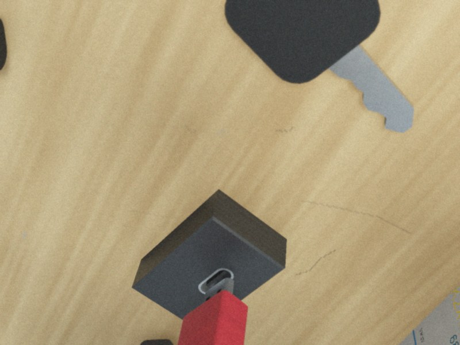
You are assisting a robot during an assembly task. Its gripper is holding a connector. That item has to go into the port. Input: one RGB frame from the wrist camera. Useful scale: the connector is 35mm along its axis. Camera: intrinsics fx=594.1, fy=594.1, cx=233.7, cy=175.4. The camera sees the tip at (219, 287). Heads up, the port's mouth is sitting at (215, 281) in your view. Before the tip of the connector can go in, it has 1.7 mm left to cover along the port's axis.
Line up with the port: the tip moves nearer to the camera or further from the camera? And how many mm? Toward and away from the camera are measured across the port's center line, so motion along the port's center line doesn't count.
Further, 0.3 mm
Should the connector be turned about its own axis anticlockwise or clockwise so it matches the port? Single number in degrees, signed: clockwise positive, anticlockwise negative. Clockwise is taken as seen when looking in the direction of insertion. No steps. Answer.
-2.8
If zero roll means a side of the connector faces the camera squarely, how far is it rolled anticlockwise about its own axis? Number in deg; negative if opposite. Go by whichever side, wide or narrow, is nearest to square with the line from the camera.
-35.3
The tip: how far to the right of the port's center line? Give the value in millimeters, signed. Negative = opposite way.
1.1
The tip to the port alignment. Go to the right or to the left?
Left
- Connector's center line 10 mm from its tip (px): (213, 322)
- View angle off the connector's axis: 46.7°
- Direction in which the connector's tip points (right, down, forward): [0.11, -0.58, 0.81]
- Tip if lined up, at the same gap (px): (214, 287)
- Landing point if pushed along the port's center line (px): (220, 281)
